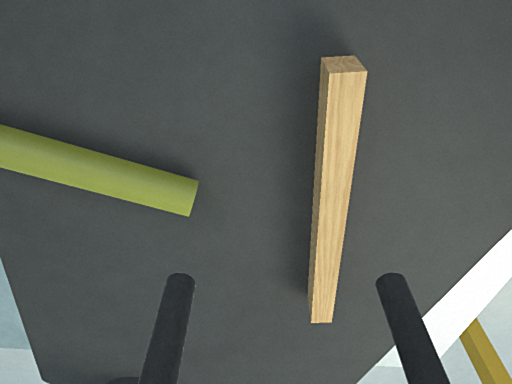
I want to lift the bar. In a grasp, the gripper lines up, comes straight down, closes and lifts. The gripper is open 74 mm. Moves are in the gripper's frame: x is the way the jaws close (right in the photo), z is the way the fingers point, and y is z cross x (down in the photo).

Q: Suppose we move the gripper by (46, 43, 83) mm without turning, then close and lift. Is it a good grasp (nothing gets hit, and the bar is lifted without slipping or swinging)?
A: Yes.

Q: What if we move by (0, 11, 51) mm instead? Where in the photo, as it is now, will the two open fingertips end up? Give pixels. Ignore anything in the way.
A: (212, 217) and (345, 217)

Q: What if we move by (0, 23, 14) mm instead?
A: (205, 286) and (357, 286)

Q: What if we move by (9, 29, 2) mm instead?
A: (222, 316) and (378, 316)

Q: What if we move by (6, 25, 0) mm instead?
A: (216, 314) and (377, 314)

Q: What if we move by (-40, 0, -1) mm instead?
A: (98, 283) and (277, 282)

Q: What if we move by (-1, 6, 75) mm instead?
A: (214, 184) and (336, 184)

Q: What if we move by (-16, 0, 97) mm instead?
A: (193, 157) and (307, 157)

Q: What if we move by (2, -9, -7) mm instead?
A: (194, 280) and (388, 280)
